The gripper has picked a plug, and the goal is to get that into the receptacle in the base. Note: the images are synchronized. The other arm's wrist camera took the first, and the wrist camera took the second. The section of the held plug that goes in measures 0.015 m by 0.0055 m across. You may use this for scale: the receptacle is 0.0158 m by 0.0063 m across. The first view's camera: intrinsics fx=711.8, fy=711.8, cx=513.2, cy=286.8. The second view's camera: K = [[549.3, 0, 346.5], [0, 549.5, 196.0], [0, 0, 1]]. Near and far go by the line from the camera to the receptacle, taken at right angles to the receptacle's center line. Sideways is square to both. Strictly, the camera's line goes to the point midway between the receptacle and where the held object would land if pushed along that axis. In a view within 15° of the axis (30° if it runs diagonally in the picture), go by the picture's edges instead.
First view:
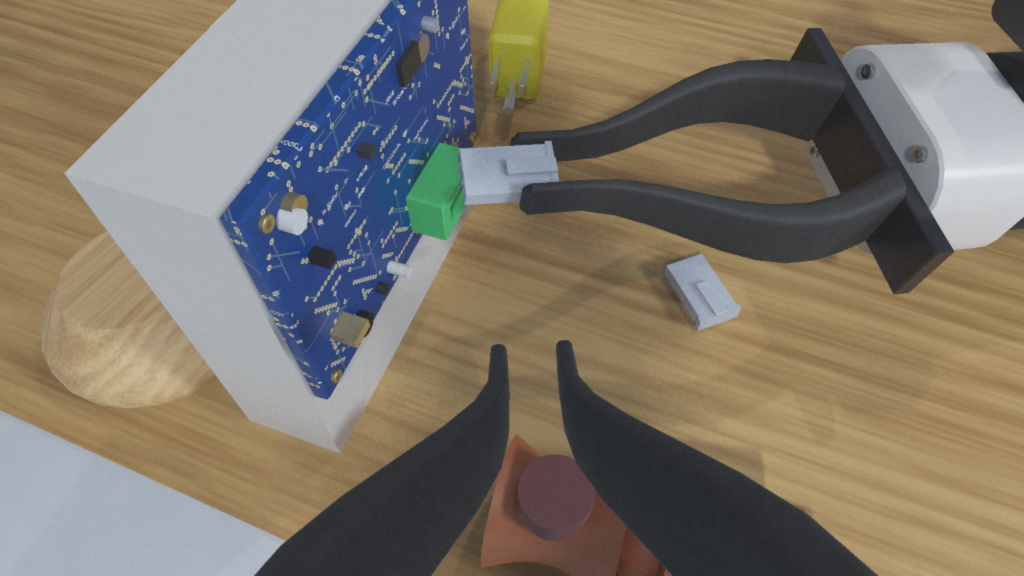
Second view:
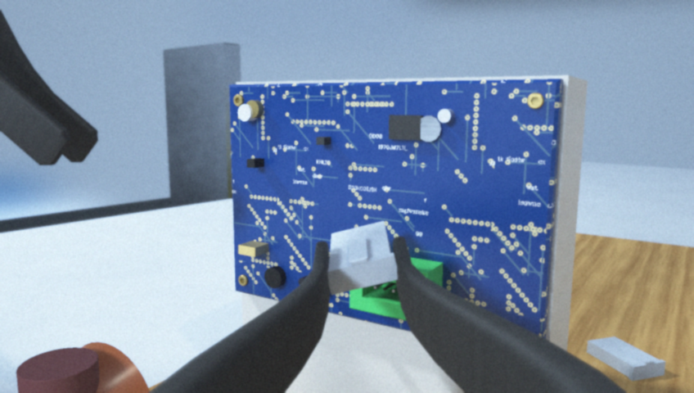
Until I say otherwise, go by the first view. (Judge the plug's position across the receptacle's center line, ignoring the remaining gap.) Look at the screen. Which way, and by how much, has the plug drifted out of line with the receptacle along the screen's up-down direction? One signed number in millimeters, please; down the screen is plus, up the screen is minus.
-5.5 mm

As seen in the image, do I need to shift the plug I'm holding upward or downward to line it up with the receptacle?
downward

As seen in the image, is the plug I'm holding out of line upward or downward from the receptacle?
upward

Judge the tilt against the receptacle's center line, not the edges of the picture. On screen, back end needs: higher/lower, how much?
Lower, 19°

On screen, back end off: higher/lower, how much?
Higher, 19°

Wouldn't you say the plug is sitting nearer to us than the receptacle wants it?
Yes

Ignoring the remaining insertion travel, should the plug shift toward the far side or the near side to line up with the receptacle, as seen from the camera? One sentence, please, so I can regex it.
It should shift toward the far side.

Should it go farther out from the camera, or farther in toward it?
Farther out from the camera, 16.7 mm.

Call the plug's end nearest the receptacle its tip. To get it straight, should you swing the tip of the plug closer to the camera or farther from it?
farther
